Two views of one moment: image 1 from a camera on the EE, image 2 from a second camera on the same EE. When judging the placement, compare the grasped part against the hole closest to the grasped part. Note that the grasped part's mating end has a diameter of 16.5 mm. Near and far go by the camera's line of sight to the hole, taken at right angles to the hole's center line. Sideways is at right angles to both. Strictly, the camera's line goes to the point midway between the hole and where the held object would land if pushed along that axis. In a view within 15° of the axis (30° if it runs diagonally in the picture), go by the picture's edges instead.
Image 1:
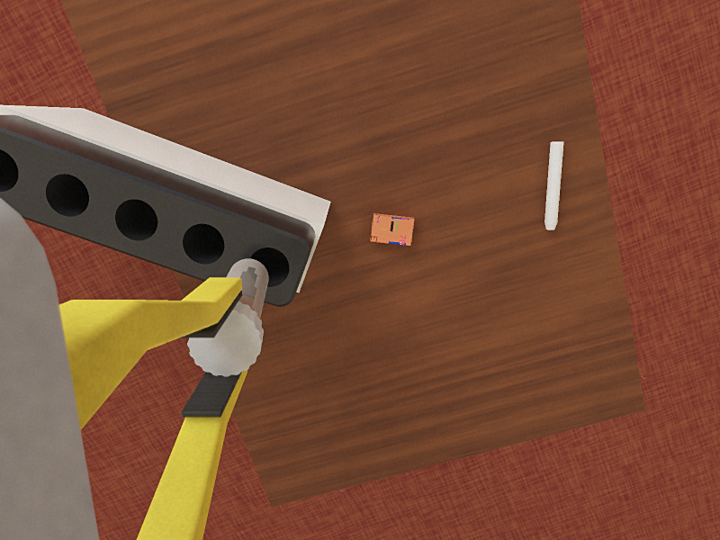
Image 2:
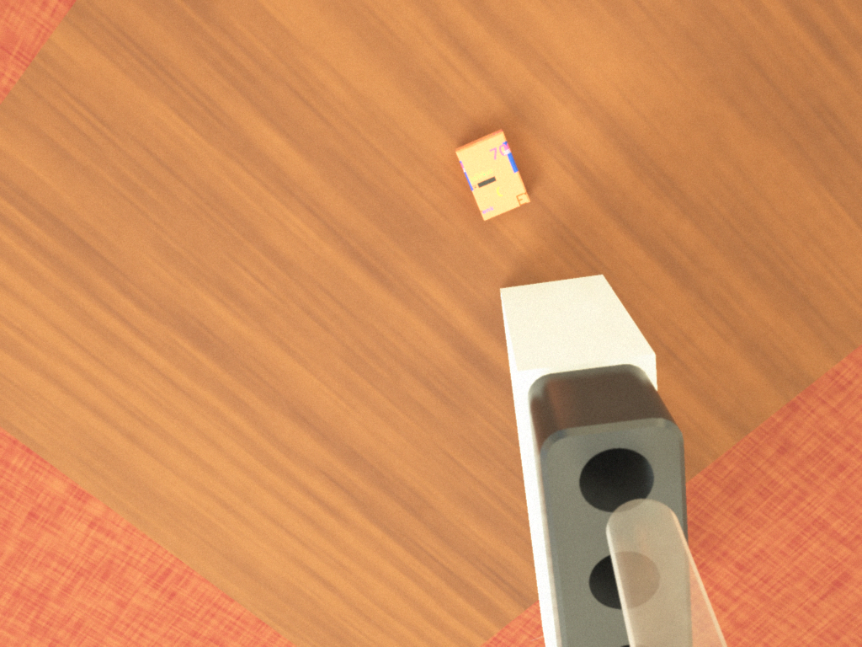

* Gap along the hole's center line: 0.0122 m

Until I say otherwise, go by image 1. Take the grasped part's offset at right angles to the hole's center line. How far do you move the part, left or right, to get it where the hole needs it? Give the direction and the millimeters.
6.4 mm right

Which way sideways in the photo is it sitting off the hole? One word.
left

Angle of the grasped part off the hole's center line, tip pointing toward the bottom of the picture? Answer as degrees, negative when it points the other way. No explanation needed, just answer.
+2

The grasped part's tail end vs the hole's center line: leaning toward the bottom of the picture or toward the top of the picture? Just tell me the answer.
Up
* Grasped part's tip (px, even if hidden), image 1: (248, 277)
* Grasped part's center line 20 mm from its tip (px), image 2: (657, 580)

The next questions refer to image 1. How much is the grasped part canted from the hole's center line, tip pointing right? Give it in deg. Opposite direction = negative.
-6

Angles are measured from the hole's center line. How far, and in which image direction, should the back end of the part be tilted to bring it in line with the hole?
6° to the left

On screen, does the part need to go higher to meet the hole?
Yes

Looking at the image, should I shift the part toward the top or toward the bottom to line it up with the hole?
Shift it toward the top of the image.
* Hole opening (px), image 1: (268, 267)
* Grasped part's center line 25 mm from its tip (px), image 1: (242, 294)
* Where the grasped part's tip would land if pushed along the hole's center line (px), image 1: (254, 269)
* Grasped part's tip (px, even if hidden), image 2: (642, 528)
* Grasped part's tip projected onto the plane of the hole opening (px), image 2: (630, 499)
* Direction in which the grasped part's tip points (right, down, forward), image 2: [0.10, -0.27, 0.96]
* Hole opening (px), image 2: (616, 480)

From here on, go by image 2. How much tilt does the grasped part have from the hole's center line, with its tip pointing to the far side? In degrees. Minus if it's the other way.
+6

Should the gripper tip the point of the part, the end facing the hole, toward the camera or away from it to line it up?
Toward the camera
